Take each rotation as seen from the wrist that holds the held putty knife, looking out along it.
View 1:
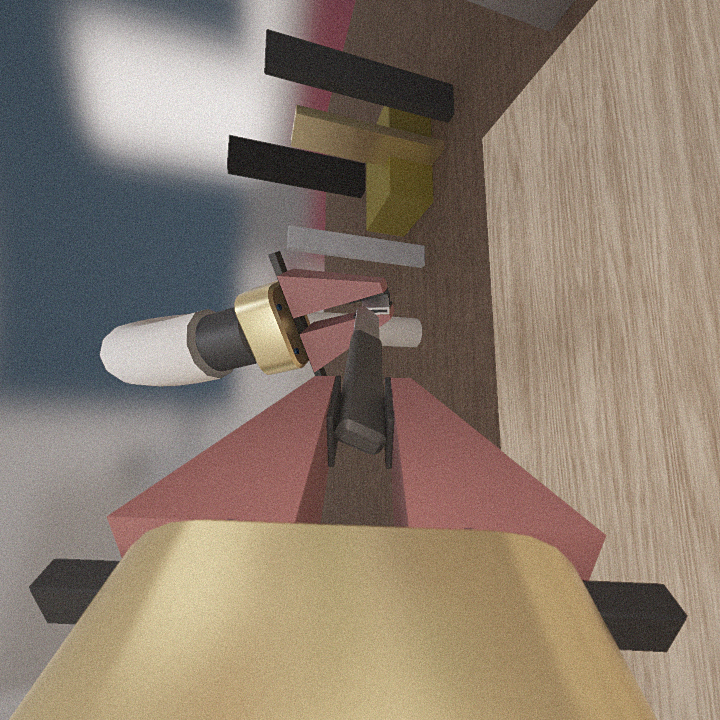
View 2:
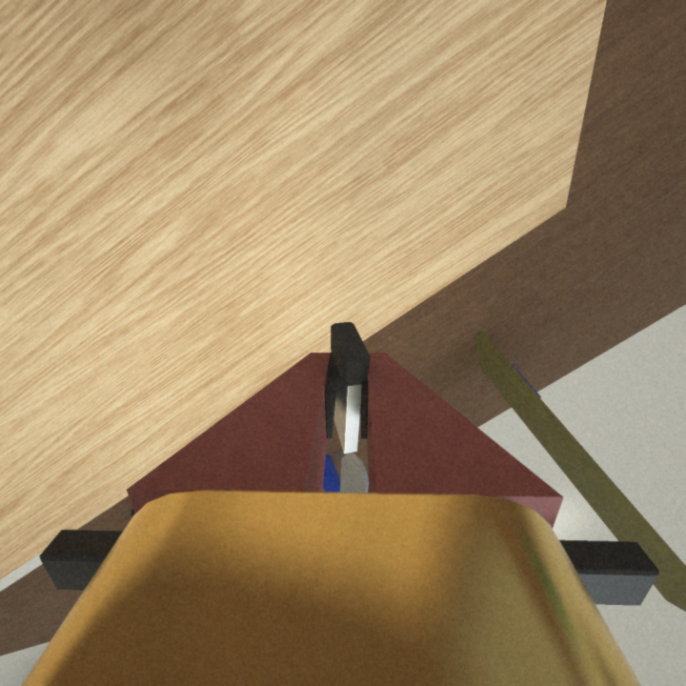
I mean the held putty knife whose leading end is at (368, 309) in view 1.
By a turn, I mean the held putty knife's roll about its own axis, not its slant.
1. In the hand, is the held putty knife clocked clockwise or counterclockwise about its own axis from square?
clockwise
